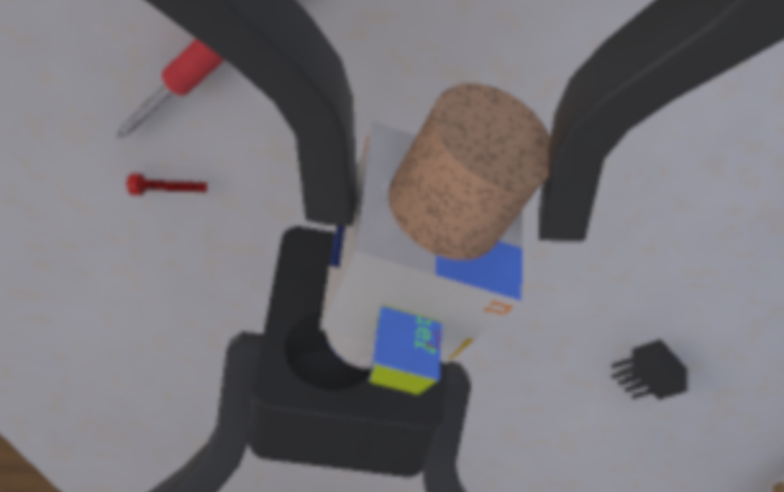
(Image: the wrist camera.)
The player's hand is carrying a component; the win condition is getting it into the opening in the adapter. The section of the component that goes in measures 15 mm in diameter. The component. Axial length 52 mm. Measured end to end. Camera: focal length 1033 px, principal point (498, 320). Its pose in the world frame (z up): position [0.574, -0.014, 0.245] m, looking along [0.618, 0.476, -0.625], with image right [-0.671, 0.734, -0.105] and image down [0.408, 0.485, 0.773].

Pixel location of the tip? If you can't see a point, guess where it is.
(362, 335)
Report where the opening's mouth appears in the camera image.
(331, 350)
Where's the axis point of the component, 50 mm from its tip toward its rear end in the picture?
(490, 141)
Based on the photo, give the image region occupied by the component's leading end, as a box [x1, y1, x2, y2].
[326, 304, 397, 368]
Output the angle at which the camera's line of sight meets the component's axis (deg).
37°
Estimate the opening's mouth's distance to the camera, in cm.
17.8 cm
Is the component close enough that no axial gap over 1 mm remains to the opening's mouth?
No
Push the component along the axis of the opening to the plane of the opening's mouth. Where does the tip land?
(357, 358)
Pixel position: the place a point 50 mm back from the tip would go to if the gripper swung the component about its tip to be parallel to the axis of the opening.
(409, 124)
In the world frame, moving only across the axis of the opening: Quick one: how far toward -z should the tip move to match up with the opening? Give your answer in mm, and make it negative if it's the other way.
0.5
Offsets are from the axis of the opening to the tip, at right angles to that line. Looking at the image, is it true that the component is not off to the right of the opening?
No
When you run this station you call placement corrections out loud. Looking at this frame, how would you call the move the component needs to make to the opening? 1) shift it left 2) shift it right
1
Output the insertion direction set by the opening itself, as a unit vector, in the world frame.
[0.87, 0.48, -0.06]
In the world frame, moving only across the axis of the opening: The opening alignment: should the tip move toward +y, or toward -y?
-y
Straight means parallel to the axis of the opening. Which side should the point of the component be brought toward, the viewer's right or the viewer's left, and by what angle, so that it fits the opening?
The viewer's right, 12°
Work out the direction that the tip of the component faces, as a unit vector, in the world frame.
[0.96, 0.29, -0.03]
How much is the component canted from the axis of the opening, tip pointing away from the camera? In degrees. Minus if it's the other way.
-2
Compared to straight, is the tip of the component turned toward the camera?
Yes
